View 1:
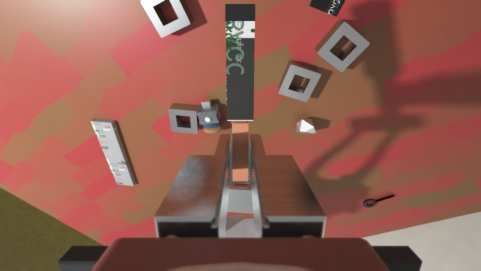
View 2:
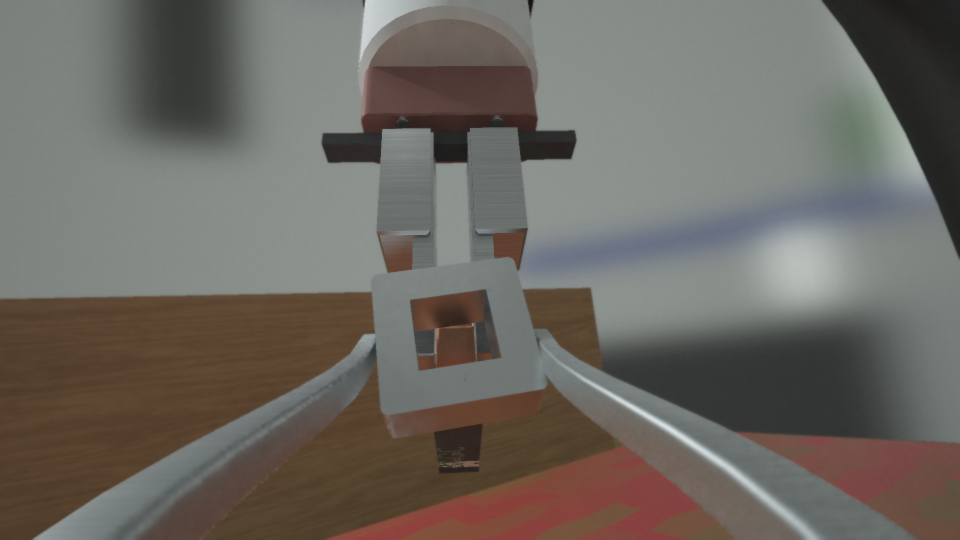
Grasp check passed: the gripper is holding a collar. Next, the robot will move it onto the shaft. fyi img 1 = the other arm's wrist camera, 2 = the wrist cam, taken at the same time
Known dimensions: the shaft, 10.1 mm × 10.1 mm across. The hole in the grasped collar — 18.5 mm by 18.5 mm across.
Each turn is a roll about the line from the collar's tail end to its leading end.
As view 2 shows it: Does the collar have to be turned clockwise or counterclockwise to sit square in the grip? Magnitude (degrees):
Clockwise, 8°
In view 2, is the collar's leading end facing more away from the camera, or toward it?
Away
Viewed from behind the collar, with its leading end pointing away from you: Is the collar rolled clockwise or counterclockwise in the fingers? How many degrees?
Counterclockwise, 8°
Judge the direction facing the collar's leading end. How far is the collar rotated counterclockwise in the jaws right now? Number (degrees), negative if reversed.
-8
